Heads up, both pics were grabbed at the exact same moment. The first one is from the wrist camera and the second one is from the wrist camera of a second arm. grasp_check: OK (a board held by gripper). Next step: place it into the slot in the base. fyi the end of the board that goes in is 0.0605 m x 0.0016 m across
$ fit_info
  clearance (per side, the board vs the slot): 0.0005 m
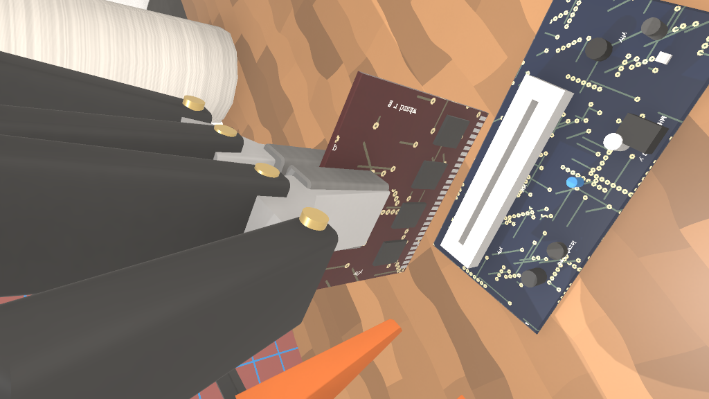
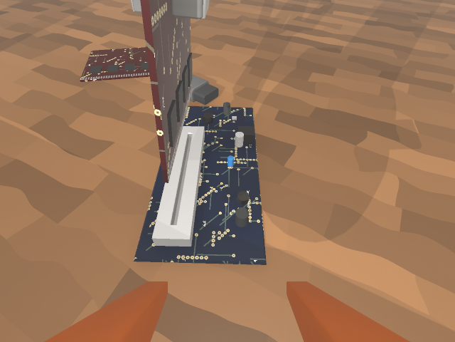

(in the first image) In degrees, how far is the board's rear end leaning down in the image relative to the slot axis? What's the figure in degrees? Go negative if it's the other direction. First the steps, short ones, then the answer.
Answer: Leading end at (441, 197)
20 mm back along its center line: (405, 197)
If it were straight, that would be at (400, 199)
The difference has a component of 2.5 px up in the image
At about 3.37 px/mm, that's 2.5 / 3.37 = 0.7 mm
Its rear end leans asin(0.7 / 20) = 2° that way, so its leading end points down in the image
Answer: -2
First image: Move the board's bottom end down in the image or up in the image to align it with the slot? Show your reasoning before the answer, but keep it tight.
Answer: Leading end at (441, 197), slot at (494, 177)
Gap along the axis ≈ 32.3 mm
Pushed straight in, it lands at (495, 194)
Its miss has a component of 16.8 px down in the image
Scale that way ≈ 2.65 px/mm
Offset = 16.8 / 2.65 = 6.3 mm
Answer: up
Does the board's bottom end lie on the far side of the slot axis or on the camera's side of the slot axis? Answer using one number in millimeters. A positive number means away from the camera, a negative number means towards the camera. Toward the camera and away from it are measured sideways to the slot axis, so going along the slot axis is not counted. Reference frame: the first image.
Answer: 0.0
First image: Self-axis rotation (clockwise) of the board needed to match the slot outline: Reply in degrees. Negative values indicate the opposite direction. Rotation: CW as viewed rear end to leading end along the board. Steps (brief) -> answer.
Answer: Across its leading end, its midline runs from (404, 268) to (485, 115)
Matched to the slot, that would run from (404, 268) to (485, 115)
So it's rolled about 0°
Answer: 0
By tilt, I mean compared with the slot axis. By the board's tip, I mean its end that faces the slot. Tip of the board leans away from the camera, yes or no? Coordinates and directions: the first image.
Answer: Yes
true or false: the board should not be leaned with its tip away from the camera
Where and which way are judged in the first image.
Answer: true
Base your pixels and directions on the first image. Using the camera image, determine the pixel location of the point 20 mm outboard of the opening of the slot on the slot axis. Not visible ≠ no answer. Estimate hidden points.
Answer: (463, 177)
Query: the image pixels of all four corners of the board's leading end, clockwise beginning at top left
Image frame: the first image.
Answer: (483, 114), (487, 116), (405, 269), (402, 266)
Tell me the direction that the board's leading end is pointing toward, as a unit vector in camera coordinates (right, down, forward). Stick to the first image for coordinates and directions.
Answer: [0.68, 0.00, 0.73]
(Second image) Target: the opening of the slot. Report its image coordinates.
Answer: (183, 171)
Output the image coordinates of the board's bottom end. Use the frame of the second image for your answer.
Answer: (180, 129)
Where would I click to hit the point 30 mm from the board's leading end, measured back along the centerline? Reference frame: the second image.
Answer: (176, 52)
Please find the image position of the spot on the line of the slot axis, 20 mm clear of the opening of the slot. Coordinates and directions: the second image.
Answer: (178, 142)
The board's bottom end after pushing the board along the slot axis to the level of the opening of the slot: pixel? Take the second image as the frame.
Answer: (188, 179)
